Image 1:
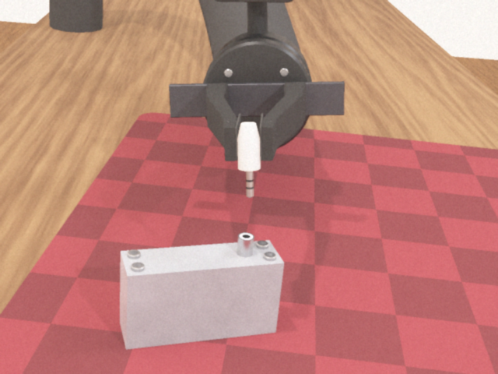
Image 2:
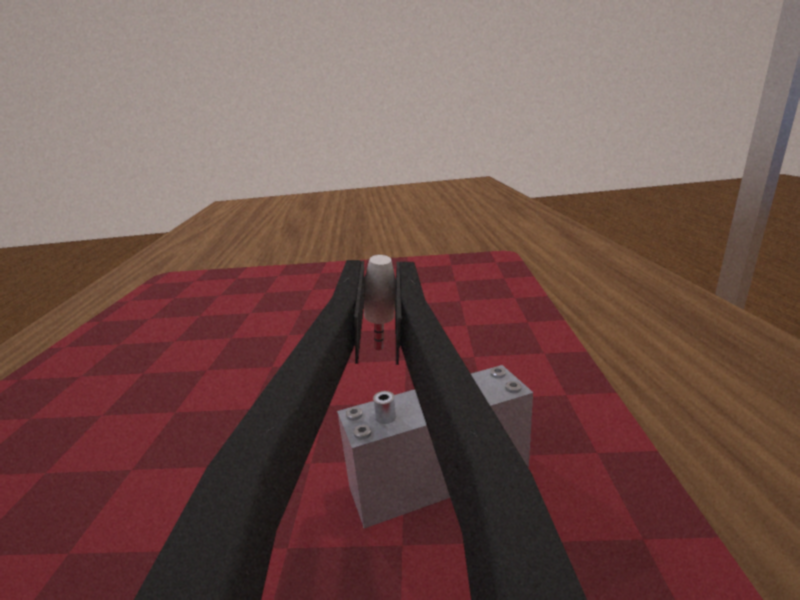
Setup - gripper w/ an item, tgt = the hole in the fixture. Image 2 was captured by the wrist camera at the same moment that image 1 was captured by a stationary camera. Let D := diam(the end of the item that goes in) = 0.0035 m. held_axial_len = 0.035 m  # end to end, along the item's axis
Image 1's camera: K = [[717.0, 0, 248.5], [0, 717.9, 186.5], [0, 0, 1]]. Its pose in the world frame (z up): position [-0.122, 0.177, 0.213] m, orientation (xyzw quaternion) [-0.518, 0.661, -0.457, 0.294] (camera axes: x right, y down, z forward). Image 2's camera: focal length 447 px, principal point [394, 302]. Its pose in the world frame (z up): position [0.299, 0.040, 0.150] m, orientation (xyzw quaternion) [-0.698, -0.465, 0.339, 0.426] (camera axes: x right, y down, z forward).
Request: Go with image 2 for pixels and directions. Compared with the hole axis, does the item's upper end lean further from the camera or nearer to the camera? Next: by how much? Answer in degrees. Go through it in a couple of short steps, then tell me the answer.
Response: Lower end at [378, 348]
30 mm back along its center line: [380, 273]
If it were straight, that would be at [370, 269]
The difference has a component of 4.2 px nearer to the camera
At about 1.05 px/mm, that's 4.2 / 1.05 = 4.0 mm
Its upper end leans asin(4.0 / 30) = 8° that way, so its lower end points further from the camera
So: Nearer, 8°

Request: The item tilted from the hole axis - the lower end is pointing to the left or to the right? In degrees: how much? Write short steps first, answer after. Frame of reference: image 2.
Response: Lower end at [378, 348]
30 mm back along its center line: [380, 273]
If it were straight, that would be at [370, 269]
The difference has a component of 9.3 px to the right
At about 3.09 px/mm, that's 9.3 / 3.09 = 3.0 mm
Its upper end leans asin(3.0 / 30) = 6° that way, so its lower end points to the left
So: Left, 6°

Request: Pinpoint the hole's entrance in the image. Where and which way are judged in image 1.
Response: [246, 236]

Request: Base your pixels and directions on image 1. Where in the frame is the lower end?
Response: [249, 196]

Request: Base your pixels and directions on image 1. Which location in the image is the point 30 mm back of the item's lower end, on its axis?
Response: [248, 134]

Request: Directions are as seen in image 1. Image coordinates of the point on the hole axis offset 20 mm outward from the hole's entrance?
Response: [249, 198]

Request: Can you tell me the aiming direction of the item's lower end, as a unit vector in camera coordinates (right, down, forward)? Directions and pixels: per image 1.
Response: [0.02, 0.96, 0.29]

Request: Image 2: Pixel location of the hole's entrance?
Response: [383, 397]

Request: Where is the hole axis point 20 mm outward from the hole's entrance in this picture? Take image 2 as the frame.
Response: [378, 351]

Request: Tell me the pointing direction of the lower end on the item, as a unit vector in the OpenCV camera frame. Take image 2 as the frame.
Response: [-0.04, 0.85, 0.52]

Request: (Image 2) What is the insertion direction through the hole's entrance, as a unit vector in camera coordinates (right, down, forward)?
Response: [0.08, 0.91, 0.41]

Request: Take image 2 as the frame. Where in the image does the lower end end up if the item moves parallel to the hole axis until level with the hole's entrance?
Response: [383, 397]

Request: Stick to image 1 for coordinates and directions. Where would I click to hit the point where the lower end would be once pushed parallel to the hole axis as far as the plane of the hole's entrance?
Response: [246, 236]
